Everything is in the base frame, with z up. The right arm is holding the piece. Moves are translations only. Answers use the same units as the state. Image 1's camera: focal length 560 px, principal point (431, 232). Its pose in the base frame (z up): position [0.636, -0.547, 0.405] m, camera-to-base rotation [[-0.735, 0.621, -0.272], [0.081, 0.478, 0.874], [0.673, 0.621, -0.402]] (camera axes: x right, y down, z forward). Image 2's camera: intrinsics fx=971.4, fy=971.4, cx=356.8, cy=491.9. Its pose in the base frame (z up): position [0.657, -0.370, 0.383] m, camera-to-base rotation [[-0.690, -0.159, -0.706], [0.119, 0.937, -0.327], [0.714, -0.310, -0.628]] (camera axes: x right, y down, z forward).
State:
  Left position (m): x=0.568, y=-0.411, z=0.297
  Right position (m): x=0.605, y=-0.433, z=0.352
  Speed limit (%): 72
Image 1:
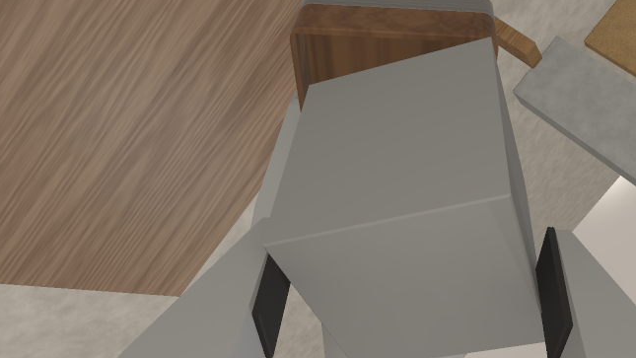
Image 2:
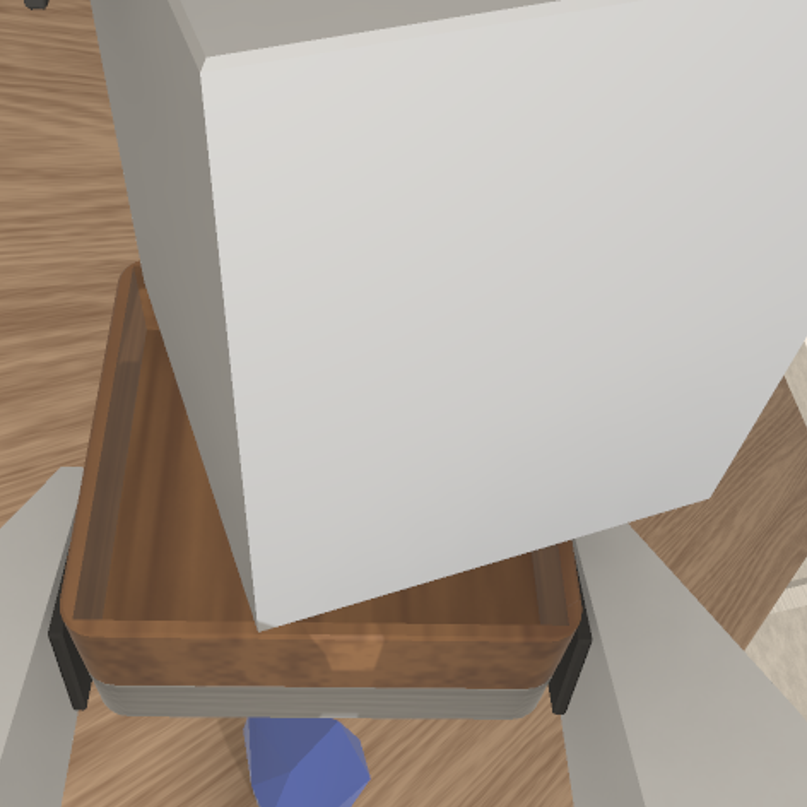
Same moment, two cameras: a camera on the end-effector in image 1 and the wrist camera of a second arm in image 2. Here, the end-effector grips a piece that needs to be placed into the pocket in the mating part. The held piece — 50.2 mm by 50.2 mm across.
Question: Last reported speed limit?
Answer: 72%
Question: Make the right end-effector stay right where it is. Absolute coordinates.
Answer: x=0.605, y=-0.433, z=0.352
